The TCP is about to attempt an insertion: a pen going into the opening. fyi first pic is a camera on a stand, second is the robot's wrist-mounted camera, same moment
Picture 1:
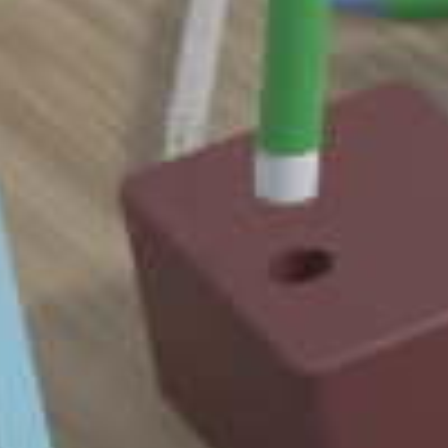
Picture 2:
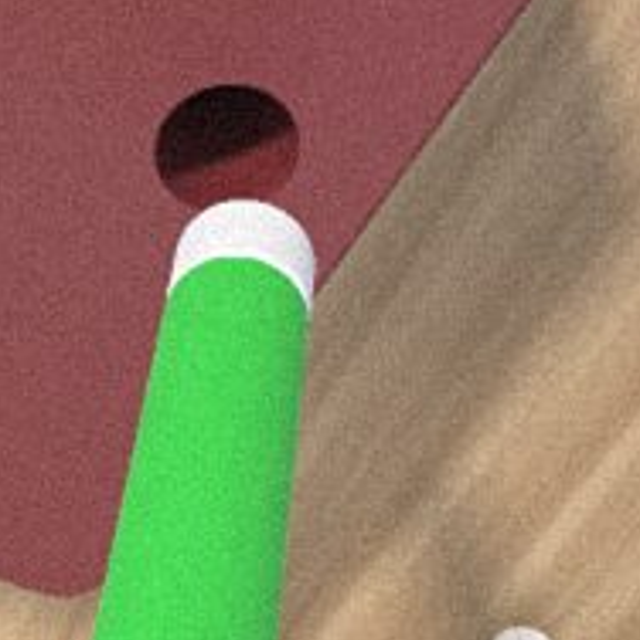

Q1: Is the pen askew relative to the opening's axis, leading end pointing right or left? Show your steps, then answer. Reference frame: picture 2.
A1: Leading end at (246, 258)
30 mm back along its center line: (207, 504)
If it were straight, that would be at (301, 559)
The difference has a component of 81.4 px left
At about 17.5 px/mm, that's 81.4 / 17.5 = 4.7 mm
Its back end leans asin(4.7 / 30) = 9° that way, so its leading end points right
=> Right
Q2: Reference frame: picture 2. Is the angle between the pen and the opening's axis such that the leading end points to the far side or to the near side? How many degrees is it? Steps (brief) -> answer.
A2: Leading end at (246, 258)
30 mm back along its center line: (207, 504)
If it were straight, that would be at (301, 559)
The difference has a component of 62.4 px to the near side
At about 12.76 px/mm, that's 62.4 / 12.76 = 4.9 mm
Its back end leans asin(4.9 / 30) = 9° that way, so its leading end points to the far side
=> 9° to the far side
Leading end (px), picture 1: (284, 194)
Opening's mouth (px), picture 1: (299, 265)
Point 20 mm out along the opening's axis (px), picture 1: (279, 155)
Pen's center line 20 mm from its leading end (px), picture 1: (293, 77)
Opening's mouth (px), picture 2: (227, 150)
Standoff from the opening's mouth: 12.9 mm
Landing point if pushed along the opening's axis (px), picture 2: (227, 155)
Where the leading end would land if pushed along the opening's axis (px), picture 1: (297, 265)
